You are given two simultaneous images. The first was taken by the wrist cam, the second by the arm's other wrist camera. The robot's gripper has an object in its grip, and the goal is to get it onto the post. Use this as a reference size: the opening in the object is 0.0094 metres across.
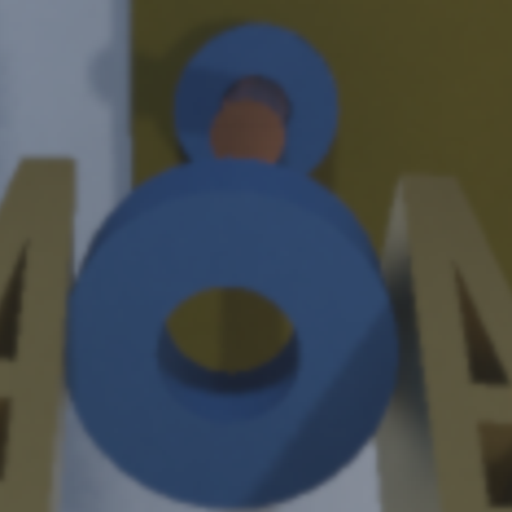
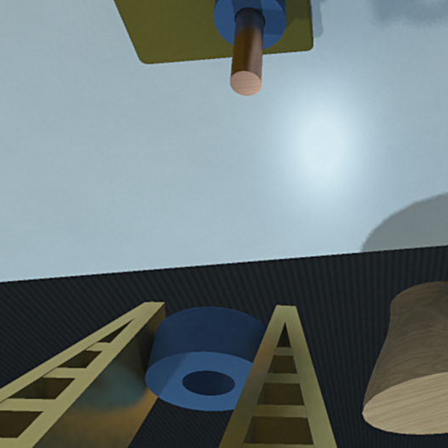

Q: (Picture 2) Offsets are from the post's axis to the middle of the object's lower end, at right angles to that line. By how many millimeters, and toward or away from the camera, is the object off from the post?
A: 2.2 mm toward the camera.

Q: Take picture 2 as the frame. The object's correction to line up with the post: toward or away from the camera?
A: Away

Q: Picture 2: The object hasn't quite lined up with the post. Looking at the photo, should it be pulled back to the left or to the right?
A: It should be pulled back to the right.

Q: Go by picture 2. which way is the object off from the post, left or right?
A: left

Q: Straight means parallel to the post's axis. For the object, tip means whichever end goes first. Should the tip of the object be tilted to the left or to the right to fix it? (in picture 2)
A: The tip should be tilted to the left.

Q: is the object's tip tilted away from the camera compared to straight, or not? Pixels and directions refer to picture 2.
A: yes

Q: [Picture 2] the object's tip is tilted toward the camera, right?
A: no

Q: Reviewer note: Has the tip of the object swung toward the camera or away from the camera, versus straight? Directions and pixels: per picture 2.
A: The tip has swung 5.4° away from the camera.
